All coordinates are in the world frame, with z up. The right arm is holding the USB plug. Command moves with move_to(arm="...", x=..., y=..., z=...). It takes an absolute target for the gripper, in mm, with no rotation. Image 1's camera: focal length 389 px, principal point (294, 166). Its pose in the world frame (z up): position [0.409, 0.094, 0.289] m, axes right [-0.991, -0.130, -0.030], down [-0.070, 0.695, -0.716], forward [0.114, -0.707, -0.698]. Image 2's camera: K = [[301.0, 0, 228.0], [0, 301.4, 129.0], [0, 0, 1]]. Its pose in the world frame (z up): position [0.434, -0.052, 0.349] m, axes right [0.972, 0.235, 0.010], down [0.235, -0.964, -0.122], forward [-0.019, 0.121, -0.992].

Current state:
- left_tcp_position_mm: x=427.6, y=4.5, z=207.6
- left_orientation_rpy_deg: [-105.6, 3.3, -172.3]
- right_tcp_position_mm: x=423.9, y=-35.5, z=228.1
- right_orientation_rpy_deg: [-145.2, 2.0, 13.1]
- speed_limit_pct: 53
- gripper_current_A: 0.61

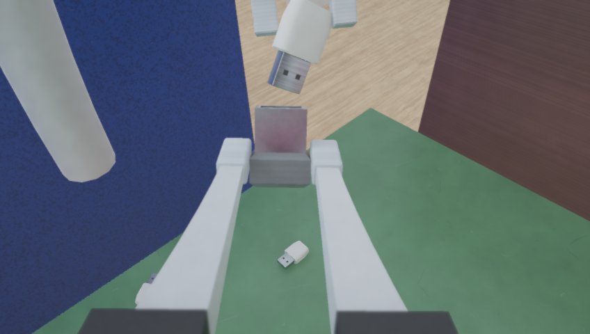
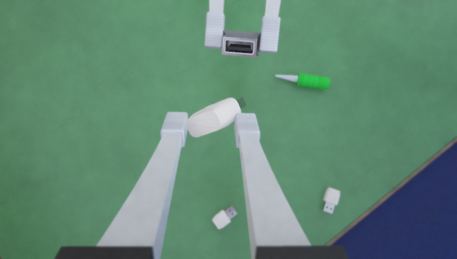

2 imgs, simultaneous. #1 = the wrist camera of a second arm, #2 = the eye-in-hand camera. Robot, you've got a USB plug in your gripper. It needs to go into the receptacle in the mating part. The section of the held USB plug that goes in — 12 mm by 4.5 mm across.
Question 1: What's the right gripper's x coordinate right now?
423.9 mm
